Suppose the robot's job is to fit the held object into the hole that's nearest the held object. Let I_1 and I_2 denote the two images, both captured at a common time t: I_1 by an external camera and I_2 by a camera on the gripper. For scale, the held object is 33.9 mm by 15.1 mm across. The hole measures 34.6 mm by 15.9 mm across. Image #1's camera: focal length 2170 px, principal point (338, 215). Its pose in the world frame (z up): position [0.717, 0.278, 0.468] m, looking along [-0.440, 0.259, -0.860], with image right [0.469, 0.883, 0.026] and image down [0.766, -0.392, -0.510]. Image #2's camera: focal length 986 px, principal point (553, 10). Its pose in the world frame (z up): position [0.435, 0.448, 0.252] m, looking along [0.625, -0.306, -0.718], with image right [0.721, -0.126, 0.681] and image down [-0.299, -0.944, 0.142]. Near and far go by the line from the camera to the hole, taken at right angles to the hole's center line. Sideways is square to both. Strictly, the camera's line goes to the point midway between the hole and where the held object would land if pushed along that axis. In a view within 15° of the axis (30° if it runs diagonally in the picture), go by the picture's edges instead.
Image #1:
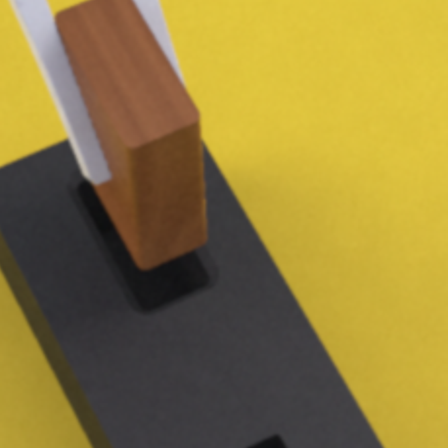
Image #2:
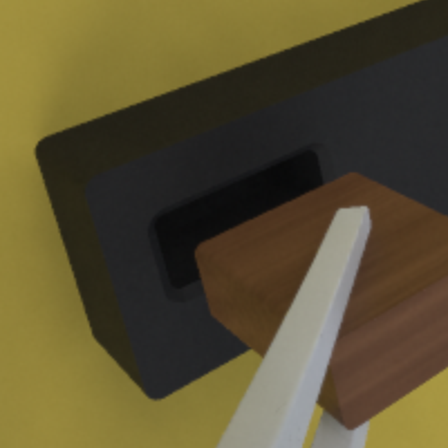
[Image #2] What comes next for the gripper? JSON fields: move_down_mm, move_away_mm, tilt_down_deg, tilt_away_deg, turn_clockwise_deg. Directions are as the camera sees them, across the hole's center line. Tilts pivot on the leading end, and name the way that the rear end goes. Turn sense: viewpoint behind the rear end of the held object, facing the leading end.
{"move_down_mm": 0.2, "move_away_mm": 0.1, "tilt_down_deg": 0, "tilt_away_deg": 0, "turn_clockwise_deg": 0}
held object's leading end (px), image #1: (139, 192)
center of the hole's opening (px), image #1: (142, 228)
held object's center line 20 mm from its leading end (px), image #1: (133, 138)
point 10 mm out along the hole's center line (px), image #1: (139, 203)
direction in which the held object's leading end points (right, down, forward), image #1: [-0.03, 0.51, 0.86]
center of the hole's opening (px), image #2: (252, 219)
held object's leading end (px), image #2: (288, 241)
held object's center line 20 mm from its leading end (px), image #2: (345, 277)
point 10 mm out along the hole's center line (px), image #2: (276, 235)
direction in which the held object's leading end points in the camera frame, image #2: [-0.68, -0.14, 0.72]
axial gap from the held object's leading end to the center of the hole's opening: 14.7 mm
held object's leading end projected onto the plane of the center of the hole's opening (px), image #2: (252, 218)
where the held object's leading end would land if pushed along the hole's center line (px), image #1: (143, 228)
